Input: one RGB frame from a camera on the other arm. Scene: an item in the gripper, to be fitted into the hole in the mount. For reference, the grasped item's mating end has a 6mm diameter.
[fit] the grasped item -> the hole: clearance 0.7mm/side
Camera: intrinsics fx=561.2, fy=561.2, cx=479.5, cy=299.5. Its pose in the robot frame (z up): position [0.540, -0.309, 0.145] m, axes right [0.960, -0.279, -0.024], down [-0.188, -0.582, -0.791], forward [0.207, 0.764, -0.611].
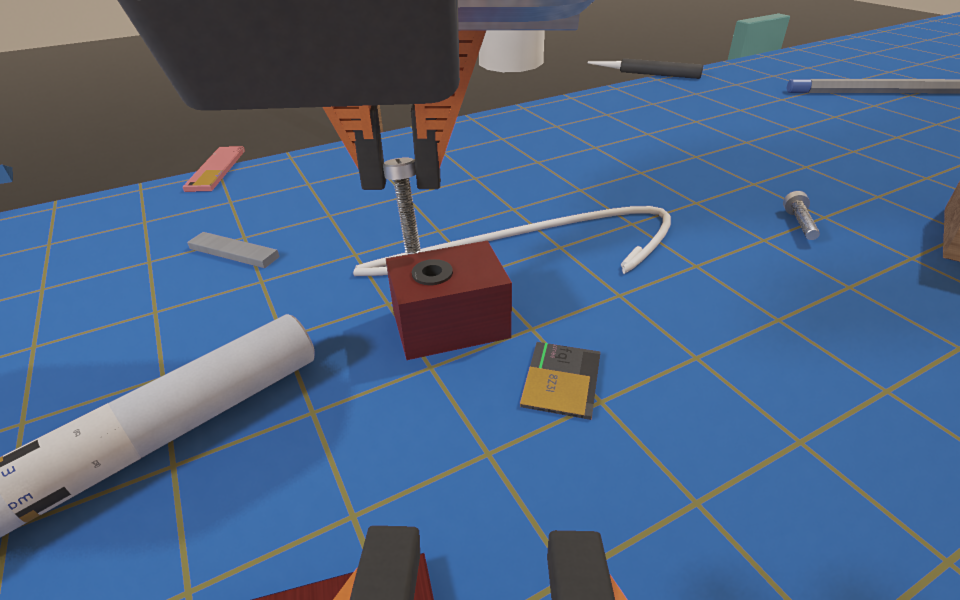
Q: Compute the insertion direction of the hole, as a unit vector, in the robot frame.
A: [0.00, 0.00, -1.00]
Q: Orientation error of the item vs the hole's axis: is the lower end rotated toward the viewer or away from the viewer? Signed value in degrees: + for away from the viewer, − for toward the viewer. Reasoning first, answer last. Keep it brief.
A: Lower end at [413, 251]
30 mm back along its center line: [400, 173]
If it were straight, that would be at [404, 178]
The difference has a component of 7.0 px away from the viewer
At about 1.22 px/mm, that's 7.0 / 1.22 = 5.7 mm
Its top leans asin(5.7 / 30) = 11° that way, so its lower end points toward the viewer
Final answer: -11
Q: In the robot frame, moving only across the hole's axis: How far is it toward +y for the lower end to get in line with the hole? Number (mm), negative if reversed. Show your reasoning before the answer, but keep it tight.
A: Move to the right ≈ 6.3 mm, along [0.99, -0.14, 0.00]
Move away from the viewer ≈ -10.8 mm, along [0.14, 0.99, 0.00]
y: 6.3 × -0.14 + -10.8 × 0.99 = -11.6 mm
Final answer: -11.6
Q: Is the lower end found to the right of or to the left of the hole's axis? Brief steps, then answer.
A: Lower end at [413, 251], hole at [432, 270]
Gap along the axis ≈ 2.2 mm
Pushed straight in, it lands at [413, 256]
Its miss has a component of 16.8 px to the left
Scale that way ≈ 2.67 px/mm
Offset = 16.8 / 2.67 = 6.3 mm
Final answer: Left
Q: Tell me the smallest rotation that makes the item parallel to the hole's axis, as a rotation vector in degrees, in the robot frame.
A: [11, 1, 0]
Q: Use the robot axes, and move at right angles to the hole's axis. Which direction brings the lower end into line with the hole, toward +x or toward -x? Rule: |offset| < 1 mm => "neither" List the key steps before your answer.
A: Move to the right ≈ 6.3 mm, along [0.99, -0.14, 0.00]
Move away from the viewer ≈ -10.8 mm, along [0.14, 0.99, 0.00]
x: 6.3 × 0.99 + -10.8 × 0.14 = 4.7 mm
Final answer: +x
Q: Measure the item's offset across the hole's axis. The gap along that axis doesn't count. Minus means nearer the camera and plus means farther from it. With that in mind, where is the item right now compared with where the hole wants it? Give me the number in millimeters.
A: +10.8 mm
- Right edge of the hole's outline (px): [442, 269]
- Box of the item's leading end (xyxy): [405, 248, 420, 254]
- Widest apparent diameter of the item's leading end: 15 px
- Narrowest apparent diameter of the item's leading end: 5 px
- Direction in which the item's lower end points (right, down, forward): [0.10, 0.89, 0.45]
